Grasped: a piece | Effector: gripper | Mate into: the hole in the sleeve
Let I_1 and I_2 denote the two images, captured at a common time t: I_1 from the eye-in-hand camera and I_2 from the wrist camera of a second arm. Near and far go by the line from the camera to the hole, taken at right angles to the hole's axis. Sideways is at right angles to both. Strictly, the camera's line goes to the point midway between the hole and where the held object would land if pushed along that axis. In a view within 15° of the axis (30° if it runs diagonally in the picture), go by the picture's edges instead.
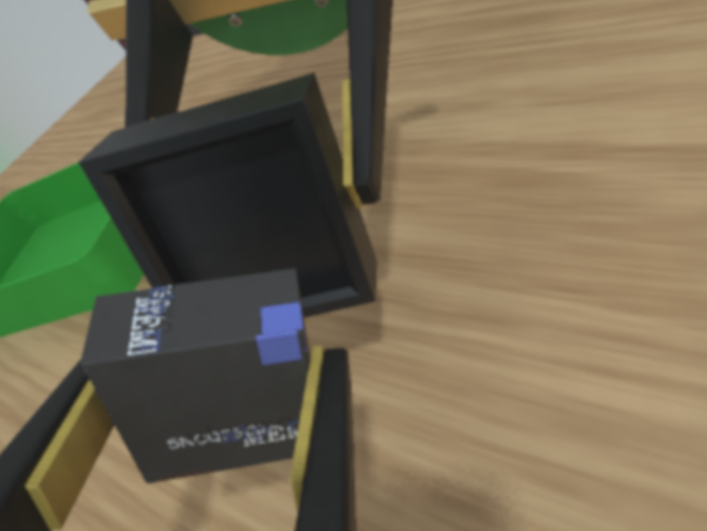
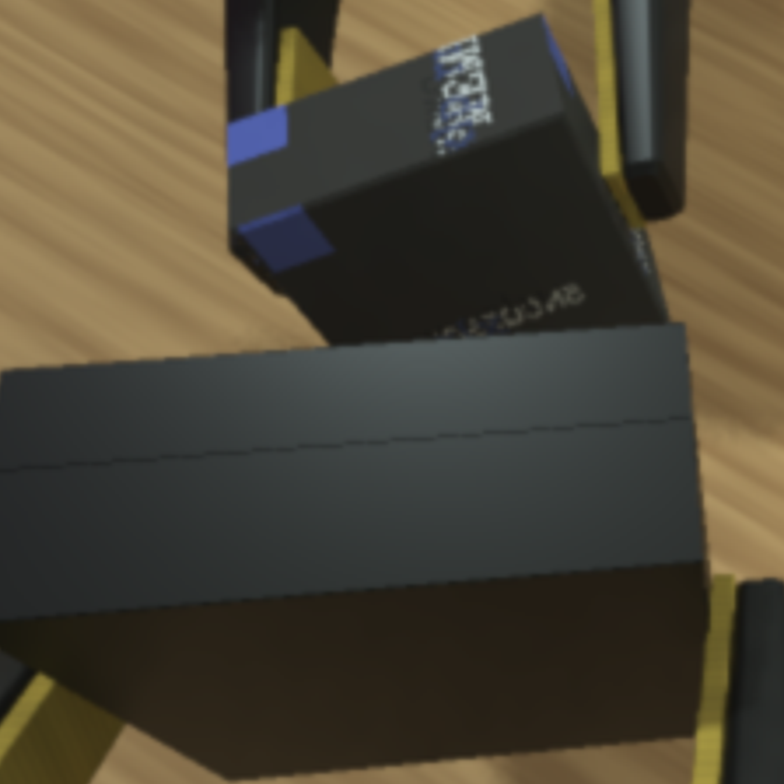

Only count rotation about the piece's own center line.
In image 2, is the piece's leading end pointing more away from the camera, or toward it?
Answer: toward
